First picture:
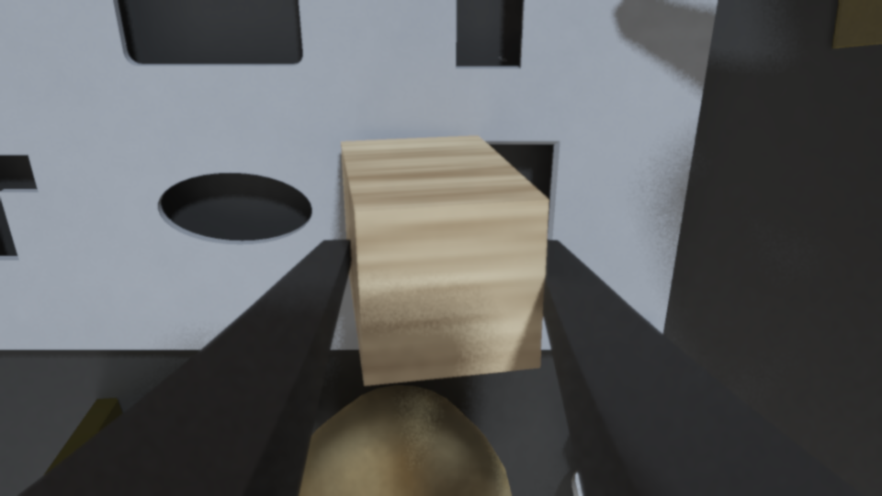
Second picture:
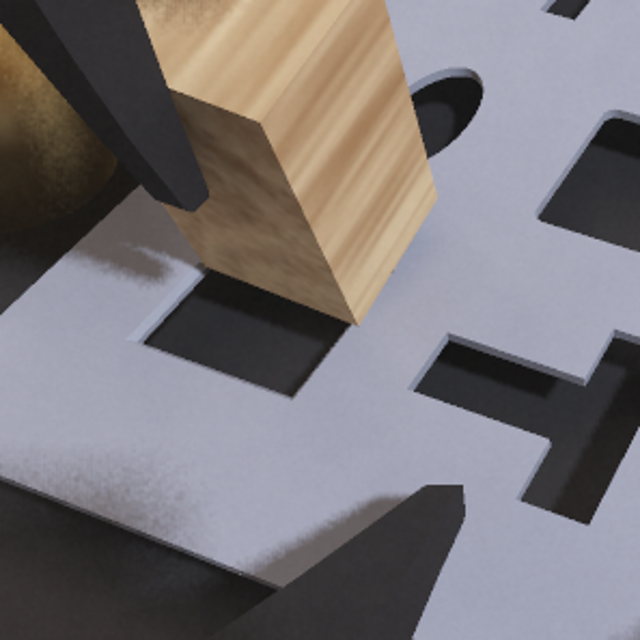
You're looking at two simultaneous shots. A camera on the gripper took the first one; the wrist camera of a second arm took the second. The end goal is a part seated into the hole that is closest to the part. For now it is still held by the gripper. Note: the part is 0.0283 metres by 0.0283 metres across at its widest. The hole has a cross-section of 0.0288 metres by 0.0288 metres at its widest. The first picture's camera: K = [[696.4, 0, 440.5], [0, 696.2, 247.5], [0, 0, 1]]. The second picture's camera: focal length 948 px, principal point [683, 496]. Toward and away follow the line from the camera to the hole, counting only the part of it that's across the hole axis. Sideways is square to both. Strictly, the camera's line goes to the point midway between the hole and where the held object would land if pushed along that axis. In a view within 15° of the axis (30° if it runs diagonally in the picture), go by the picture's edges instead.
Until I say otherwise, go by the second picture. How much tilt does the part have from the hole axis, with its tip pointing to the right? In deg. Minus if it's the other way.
4
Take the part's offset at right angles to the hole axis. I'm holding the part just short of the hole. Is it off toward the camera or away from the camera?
It's off away from the camera.
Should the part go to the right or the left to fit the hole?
It should go to the left.
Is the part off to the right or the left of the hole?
It's off to the right.
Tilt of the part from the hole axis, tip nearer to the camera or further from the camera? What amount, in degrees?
further, 10°
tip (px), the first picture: [412, 204]
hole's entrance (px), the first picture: [484, 209]
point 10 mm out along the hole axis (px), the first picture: [486, 228]
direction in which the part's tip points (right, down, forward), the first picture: [-0.17, -0.35, 0.92]
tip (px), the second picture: [324, 231]
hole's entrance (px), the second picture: [264, 303]
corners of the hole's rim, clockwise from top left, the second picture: [241, 224], [386, 272], [290, 393], [134, 337]
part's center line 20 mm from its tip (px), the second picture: [286, 149]
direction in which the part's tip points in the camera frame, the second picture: [-0.07, 0.36, 0.93]
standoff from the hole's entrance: 3.8 mm
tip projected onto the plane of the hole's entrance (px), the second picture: [330, 248]
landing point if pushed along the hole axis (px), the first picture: [412, 197]
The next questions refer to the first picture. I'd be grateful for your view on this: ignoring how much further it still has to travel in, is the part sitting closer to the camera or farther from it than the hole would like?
closer
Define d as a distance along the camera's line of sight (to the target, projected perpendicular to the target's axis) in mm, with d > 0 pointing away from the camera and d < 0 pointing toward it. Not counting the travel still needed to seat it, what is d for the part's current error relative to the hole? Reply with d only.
-3.2
